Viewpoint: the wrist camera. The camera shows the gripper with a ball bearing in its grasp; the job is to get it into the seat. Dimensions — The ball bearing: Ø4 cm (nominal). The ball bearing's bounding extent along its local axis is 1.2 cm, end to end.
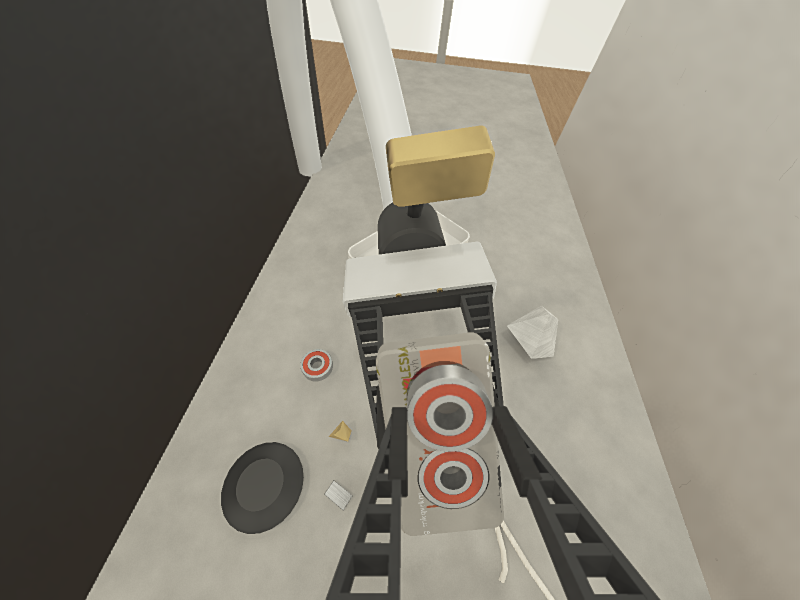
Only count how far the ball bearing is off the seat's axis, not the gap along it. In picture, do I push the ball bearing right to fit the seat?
No
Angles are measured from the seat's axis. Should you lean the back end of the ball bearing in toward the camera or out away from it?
toward
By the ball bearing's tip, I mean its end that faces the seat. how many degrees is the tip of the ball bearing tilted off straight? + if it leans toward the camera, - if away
+5°
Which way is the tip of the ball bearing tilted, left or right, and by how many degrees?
Right, 3 degrees
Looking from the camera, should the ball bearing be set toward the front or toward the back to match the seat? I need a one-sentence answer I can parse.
It should be set toward the back.
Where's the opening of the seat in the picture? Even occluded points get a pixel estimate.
(443, 396)
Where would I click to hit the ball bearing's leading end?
(446, 400)
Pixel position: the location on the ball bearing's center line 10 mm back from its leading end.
(449, 413)
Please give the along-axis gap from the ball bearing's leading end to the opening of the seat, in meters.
0.0107 m
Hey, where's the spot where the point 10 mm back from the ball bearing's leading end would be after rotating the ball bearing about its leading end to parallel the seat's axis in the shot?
(449, 411)
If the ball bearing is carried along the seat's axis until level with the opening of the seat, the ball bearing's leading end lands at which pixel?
(444, 390)
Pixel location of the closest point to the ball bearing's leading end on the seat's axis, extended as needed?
(446, 406)
